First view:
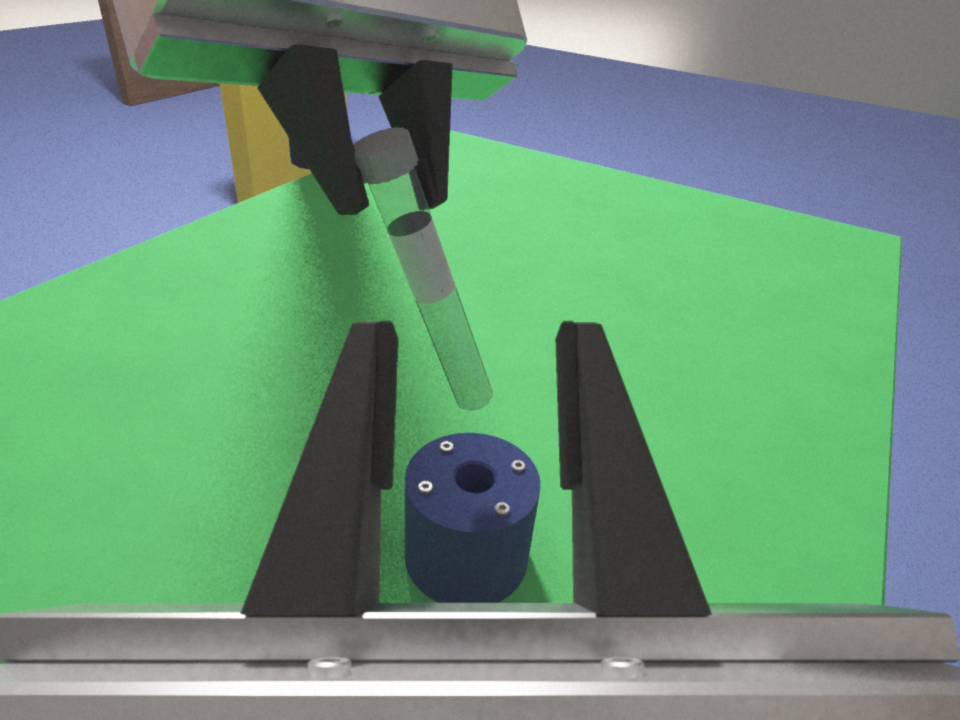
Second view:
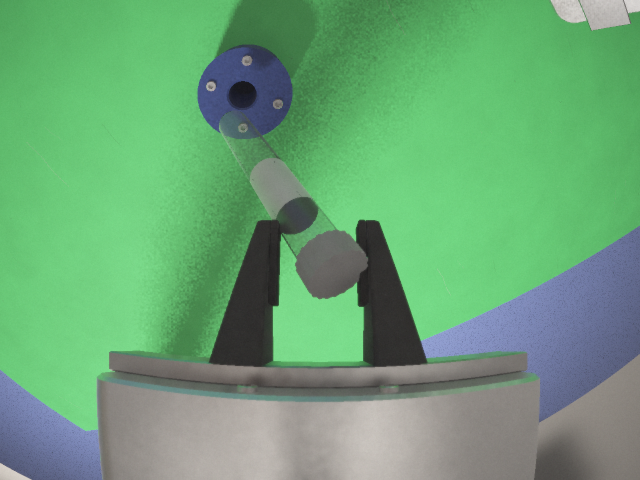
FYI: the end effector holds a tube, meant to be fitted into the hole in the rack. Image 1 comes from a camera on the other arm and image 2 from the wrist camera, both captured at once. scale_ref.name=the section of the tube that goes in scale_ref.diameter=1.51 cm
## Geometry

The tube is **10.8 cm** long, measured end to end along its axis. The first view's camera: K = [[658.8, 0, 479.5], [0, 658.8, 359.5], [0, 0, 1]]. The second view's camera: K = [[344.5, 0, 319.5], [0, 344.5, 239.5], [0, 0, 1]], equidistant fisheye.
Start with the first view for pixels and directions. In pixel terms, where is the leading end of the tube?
[475, 397]

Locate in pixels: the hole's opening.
[474, 476]

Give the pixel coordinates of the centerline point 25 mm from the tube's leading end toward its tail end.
[457, 351]

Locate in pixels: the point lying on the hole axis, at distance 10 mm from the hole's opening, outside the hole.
[476, 459]

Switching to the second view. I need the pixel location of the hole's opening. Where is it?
[242, 94]

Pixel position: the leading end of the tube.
[232, 123]

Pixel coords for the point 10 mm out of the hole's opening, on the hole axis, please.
[241, 98]

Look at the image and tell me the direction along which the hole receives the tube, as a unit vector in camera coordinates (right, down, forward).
[-0.17, -0.57, 0.81]

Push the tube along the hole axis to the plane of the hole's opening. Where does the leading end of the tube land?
[236, 108]

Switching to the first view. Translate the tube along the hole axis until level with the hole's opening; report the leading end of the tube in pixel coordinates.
[470, 461]

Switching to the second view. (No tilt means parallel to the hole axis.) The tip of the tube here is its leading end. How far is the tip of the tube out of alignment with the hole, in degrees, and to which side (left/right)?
17 degrees, left

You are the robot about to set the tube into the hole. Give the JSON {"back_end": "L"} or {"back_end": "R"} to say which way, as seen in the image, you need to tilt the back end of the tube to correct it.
{"back_end": "L"}

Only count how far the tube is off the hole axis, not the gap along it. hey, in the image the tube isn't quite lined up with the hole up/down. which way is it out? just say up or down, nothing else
down

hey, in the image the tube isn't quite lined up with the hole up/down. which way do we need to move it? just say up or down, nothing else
up

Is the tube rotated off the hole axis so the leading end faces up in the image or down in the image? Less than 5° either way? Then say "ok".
up

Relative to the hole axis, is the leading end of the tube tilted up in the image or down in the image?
up

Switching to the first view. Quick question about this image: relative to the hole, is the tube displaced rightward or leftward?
It's displaced leftward.

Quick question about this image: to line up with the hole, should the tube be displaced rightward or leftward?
It should be displaced rightward.

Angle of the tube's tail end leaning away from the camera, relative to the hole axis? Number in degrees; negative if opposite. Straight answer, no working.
-6
